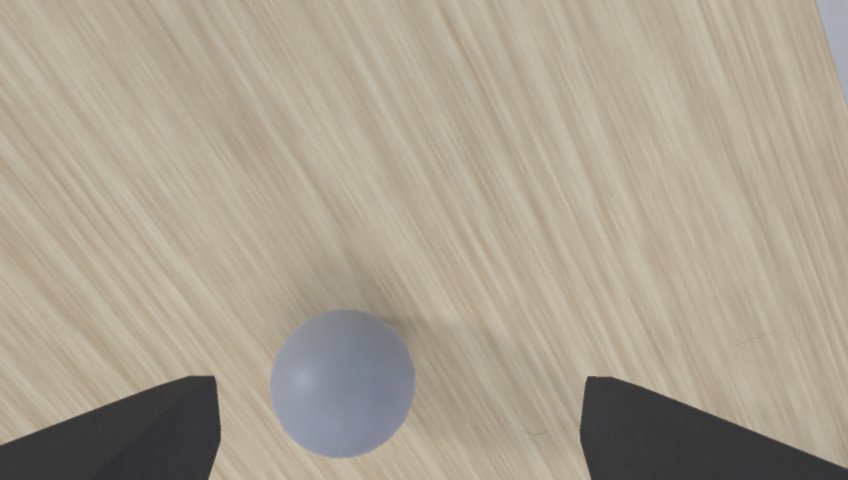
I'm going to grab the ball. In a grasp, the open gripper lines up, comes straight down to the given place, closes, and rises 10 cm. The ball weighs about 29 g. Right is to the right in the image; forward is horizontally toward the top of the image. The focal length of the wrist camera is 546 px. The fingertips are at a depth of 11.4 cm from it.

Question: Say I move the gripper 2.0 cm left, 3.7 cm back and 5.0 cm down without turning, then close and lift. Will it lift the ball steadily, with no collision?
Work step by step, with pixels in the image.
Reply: Open fingertips: [218, 419] and [461, 419]
Their height above the table: 2.6 cm
Way in: clear.
The fingers overlap it by 1.8 cm from their tips.
Width at the pads: 4.2 cm
Once gripped, the pads press on it about 20° from head-on.
Weight: about 29 g
Center of mass: [344, 381], 1.1 cm horizontally from the middle of where it's gripped
The pads can hold that.
Answer: Yes

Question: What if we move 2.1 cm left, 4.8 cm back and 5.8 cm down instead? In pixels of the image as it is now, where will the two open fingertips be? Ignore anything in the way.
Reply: [228, 434] and [456, 433]

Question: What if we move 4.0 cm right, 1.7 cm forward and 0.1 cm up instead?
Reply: [412, 329] and [786, 331]

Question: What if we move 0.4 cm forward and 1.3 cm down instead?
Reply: [236, 358] and [566, 359]

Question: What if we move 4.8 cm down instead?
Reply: [273, 311] and [532, 313]

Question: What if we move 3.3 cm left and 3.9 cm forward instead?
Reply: [17, 226] and [428, 231]
